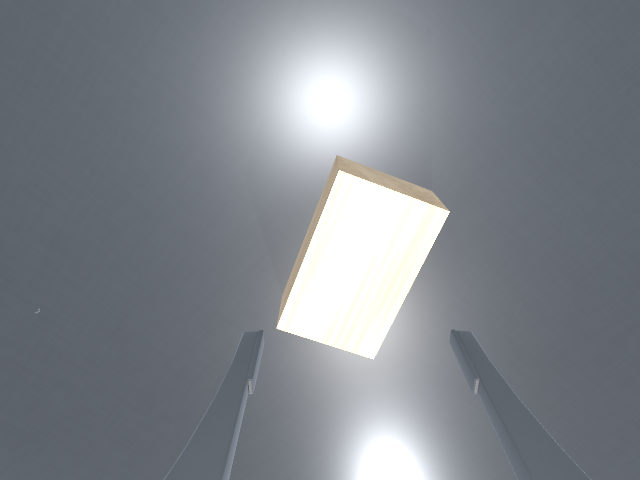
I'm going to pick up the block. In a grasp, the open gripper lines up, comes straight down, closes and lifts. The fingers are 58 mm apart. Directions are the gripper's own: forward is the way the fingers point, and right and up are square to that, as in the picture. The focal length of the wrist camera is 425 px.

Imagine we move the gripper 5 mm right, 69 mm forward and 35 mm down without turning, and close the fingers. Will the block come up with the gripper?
No
